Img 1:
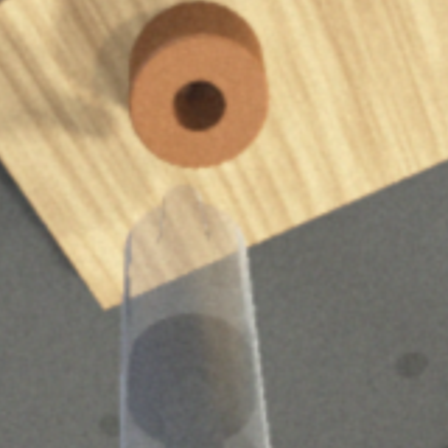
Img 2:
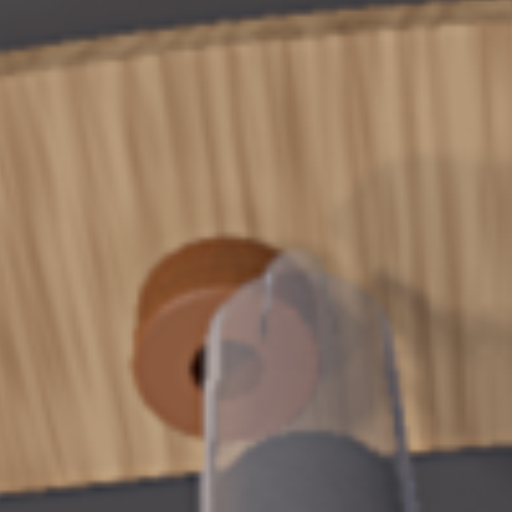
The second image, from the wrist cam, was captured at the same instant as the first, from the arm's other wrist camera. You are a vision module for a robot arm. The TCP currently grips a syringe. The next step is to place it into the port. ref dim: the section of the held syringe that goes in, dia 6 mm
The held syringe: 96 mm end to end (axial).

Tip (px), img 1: (181, 201)
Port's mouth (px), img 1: (198, 106)
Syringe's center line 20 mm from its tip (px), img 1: (186, 300)
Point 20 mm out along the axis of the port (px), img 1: (206, 200)
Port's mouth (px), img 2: (226, 369)
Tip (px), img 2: (296, 275)
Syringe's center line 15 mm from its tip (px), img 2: (302, 376)
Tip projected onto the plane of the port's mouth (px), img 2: (296, 267)
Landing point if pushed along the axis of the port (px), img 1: (181, 196)
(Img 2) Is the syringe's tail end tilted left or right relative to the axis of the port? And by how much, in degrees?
0°
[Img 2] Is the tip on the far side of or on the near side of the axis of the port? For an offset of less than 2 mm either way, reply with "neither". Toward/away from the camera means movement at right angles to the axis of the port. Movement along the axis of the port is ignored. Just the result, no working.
Near side
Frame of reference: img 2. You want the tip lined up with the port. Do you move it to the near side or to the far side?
Far side
